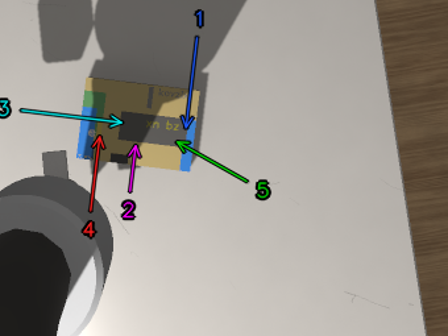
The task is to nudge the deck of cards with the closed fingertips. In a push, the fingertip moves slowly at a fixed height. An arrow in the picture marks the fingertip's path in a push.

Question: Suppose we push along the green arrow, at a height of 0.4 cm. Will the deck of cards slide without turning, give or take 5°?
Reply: Yes.

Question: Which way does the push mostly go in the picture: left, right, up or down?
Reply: left

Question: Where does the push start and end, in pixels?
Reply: From (246, 181) to (177, 142)
